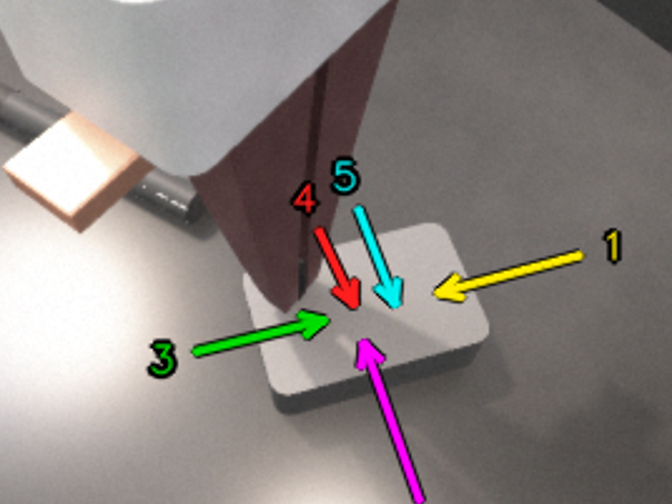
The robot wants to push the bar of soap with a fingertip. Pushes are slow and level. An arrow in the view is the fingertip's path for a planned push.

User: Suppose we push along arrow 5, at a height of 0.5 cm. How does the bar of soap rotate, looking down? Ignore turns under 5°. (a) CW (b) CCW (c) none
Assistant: a
